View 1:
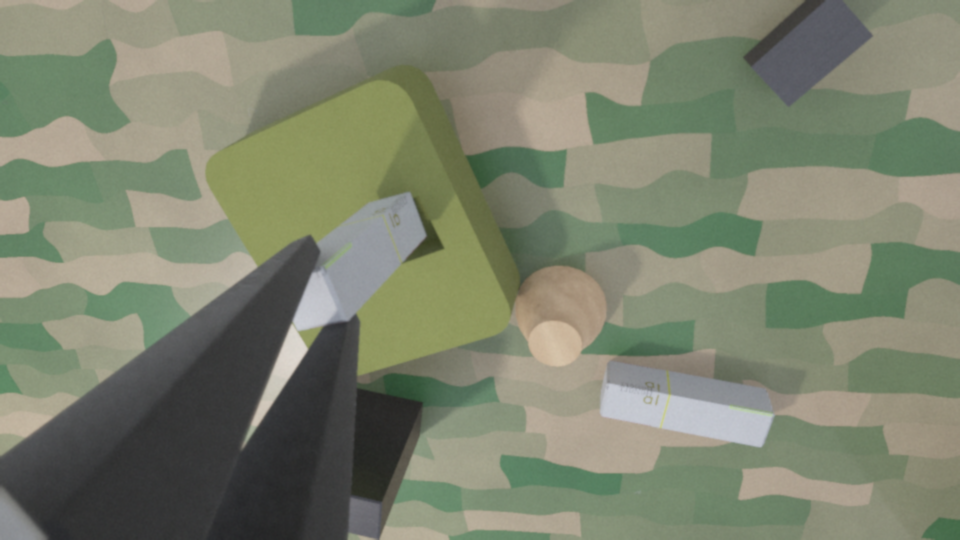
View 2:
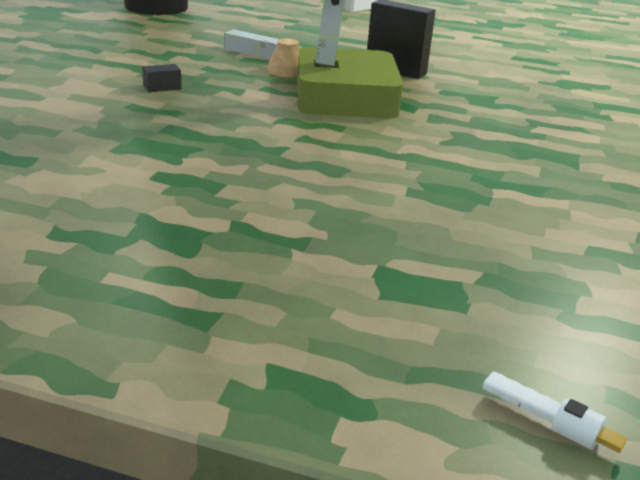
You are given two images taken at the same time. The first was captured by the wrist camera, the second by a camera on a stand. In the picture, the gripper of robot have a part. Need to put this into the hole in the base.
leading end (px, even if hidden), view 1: [398, 218]
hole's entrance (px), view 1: [405, 232]
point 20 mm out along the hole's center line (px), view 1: [386, 260]
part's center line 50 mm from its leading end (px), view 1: [320, 289]
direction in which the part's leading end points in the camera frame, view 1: [0.27, -0.40, 0.88]
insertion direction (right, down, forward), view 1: [0.18, -0.44, 0.88]
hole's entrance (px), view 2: [326, 63]
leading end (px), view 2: [325, 61]
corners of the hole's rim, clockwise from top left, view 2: [313, 59], [338, 60], [339, 68], [314, 66]
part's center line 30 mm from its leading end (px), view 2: [330, 22]
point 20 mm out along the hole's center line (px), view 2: [328, 37]
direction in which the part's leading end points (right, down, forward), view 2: [-0.14, 0.82, 0.55]
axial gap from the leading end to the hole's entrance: 3 mm
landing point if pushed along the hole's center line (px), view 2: [324, 65]
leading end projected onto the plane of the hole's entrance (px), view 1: [401, 214]
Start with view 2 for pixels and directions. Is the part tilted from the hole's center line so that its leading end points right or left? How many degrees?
left, 4.2°
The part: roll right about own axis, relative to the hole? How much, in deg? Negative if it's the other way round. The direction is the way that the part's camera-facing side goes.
-4.9
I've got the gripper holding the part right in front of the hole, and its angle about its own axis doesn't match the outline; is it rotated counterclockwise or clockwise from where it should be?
It's rotated 4.9° clockwise from where it should be.
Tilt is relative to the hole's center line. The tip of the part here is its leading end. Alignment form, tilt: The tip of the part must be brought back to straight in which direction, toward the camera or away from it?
The tip must be brought back 3.7° toward the camera.
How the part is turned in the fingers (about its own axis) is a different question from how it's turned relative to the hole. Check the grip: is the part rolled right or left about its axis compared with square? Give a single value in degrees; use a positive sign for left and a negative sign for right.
4.8
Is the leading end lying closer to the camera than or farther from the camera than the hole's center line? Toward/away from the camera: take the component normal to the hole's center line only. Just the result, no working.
closer
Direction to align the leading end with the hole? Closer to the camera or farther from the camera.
farther
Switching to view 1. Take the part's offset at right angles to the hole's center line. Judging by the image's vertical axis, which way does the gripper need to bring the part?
Down
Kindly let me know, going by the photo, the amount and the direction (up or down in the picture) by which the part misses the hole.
Up, 6 mm
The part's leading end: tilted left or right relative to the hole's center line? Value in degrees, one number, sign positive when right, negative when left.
5.3
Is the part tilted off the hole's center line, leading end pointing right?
yes
